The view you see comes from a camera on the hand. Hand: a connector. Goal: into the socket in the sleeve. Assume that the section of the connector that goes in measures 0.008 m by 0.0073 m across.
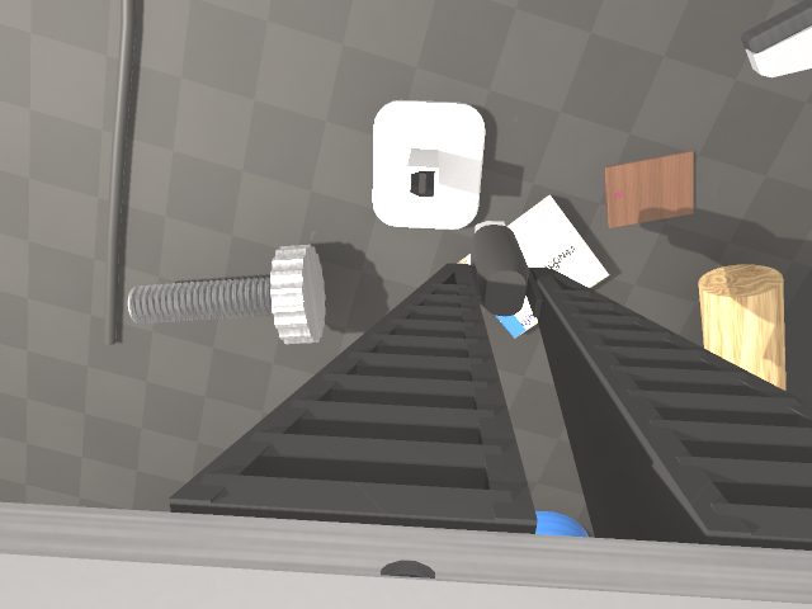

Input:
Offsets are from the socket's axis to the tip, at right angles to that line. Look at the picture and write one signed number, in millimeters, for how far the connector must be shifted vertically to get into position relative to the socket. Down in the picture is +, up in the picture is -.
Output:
-4.9 mm

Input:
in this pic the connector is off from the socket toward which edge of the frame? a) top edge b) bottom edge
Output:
b

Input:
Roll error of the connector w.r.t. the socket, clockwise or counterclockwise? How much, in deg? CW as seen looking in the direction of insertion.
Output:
0 deg

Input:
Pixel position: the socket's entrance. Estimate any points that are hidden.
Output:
(422, 183)

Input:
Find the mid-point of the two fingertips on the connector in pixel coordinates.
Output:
(498, 273)

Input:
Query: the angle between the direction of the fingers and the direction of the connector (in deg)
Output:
1 deg

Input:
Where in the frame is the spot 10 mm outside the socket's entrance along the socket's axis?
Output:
(421, 191)

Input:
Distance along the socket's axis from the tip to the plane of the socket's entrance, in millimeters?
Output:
Hard to tell when looking along the axis: roughly 35 to 55 mm. A look from the side would help.

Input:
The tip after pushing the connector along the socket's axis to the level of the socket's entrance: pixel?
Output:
(478, 199)

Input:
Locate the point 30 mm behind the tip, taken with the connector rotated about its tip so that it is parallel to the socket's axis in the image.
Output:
(500, 278)

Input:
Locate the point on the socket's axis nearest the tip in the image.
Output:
(419, 216)

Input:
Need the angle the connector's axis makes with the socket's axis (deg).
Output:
1 deg
